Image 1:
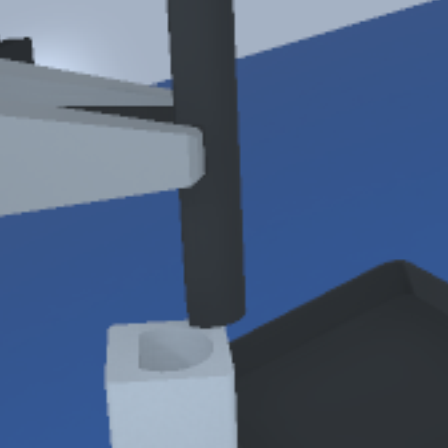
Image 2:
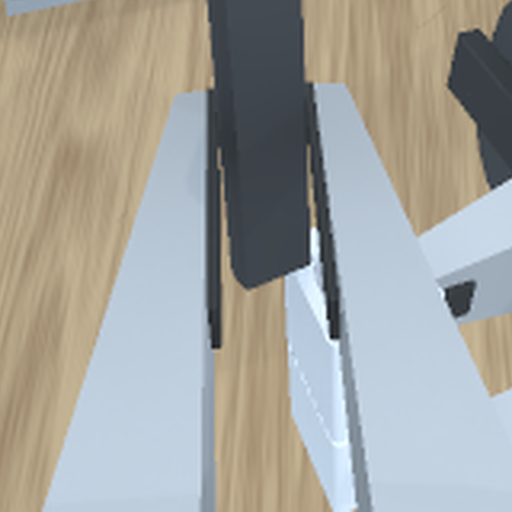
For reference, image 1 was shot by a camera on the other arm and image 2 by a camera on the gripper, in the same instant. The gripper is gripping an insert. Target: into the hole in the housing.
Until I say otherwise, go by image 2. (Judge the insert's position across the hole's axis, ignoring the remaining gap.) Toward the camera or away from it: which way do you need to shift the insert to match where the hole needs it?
Toward
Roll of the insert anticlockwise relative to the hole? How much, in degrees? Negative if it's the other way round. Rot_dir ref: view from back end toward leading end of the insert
0
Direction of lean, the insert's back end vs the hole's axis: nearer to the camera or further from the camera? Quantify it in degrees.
0°
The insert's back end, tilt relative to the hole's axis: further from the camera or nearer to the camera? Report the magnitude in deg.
0°
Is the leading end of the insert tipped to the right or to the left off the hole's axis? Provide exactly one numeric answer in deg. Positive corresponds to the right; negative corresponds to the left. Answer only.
0
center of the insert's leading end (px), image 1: [208, 311]
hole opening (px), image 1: [167, 348]
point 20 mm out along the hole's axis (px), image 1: [157, 206]
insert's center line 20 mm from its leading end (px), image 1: [201, 178]
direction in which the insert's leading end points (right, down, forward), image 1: [0.07, 0.95, 0.30]
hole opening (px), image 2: [361, 269]
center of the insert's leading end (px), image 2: [270, 258]
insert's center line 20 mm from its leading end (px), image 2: [264, 150]
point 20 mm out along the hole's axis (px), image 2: [361, 161]
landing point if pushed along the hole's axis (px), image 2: [270, 258]
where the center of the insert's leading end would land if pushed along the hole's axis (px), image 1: [208, 312]
